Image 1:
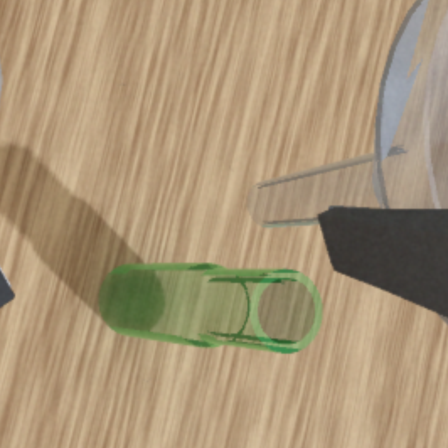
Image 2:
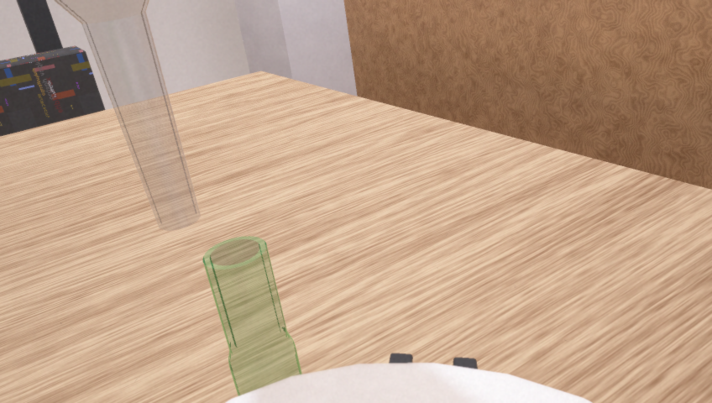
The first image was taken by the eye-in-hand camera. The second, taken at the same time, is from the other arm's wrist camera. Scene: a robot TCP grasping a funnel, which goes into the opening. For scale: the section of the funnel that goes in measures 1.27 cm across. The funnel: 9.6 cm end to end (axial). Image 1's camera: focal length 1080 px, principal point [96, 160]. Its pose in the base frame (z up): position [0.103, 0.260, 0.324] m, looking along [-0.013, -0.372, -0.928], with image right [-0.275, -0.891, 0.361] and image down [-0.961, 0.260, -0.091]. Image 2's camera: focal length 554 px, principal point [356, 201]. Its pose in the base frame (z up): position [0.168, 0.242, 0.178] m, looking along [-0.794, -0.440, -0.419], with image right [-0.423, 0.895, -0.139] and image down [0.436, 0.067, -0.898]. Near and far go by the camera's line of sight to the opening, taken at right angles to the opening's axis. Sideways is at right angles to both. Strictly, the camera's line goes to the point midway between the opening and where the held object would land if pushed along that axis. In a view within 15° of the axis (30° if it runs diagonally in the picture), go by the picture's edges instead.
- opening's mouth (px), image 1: [286, 311]
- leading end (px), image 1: [268, 204]
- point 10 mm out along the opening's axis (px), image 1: [309, 312]
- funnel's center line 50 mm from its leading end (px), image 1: [411, 180]
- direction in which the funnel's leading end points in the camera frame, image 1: [-0.34, 0.12, 0.93]
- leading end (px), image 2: [179, 219]
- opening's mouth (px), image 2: [234, 251]
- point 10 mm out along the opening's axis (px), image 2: [227, 224]
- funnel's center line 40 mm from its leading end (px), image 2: [126, 55]
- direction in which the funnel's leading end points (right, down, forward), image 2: [0.14, 0.88, 0.45]
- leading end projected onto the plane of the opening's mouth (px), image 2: [208, 313]
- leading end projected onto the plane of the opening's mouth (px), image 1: [208, 210]
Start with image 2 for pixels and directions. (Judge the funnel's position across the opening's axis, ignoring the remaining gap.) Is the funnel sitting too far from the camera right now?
No
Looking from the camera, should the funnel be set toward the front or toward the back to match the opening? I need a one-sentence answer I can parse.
It should be set toward the back.
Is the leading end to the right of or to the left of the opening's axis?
left
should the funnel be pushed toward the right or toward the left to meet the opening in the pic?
toward the right
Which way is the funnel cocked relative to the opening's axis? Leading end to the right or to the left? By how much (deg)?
right, 1°
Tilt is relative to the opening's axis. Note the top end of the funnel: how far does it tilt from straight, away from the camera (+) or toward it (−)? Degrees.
-2°
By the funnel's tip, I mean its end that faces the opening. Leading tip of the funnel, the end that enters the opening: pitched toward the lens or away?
Away
